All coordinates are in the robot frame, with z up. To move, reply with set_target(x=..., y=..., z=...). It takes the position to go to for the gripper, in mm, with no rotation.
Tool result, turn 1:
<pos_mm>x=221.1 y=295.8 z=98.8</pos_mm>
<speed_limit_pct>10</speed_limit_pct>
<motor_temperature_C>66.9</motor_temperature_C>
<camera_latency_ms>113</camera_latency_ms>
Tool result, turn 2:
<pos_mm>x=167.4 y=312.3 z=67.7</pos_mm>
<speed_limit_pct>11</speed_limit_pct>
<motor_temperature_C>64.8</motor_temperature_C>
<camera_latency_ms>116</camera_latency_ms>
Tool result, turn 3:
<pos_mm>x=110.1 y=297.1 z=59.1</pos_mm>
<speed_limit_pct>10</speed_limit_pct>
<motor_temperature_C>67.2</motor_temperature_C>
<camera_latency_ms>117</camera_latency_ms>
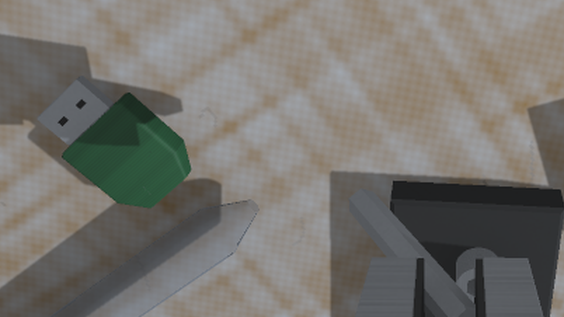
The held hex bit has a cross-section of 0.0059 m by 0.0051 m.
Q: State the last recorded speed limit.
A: 10%

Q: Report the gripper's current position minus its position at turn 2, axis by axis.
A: x=-57.3 y=-15.2 z=-8.6

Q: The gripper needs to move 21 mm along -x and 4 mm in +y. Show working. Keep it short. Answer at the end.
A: Now at x=110.1 y=297.1 z=59.1
Move by x=-21.0 y=4.0 z=0.0
x: 110.1 - 21.0 = 89.1
y: 297.1 + 4.0 = 301.1
z: 59.1 + 0.0 = 59.1
=> set_target(x=89.1, y=301.1, z=59.1)

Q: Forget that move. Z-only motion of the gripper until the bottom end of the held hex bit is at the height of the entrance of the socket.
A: set_target(x=110.1, y=297.1, z=47.1)
